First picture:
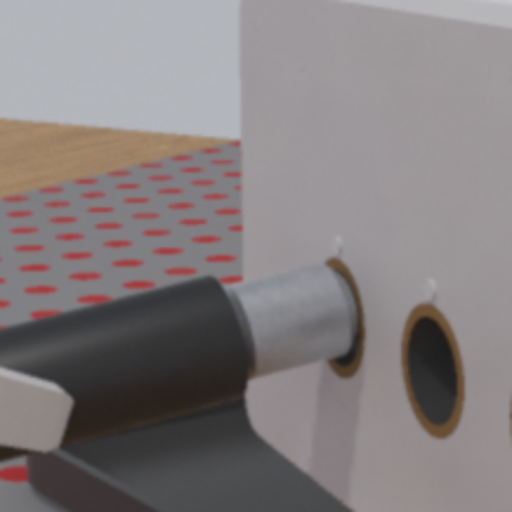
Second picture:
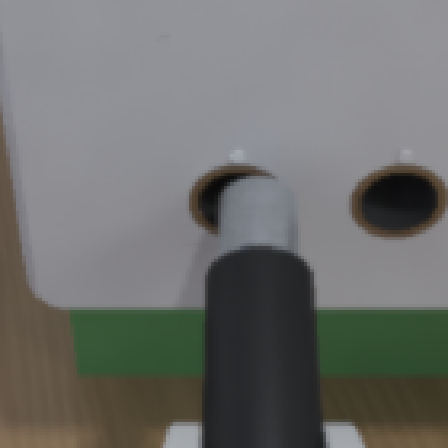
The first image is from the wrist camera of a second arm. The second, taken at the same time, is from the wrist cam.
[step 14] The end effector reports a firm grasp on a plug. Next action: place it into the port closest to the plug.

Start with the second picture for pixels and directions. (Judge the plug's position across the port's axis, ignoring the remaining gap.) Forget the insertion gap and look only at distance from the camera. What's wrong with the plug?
Too close to the camera.
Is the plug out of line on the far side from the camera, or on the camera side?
On the camera side, 2.1 mm.
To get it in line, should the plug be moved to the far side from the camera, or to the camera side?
To the far side from the camera, 2.1 mm.
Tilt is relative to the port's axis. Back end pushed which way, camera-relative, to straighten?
Toward the camera.
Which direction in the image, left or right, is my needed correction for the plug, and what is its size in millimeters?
Left, 2.8 mm
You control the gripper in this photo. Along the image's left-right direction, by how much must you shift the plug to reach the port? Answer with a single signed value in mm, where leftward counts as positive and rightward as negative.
+2.8 mm
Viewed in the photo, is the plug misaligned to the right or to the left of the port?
Right
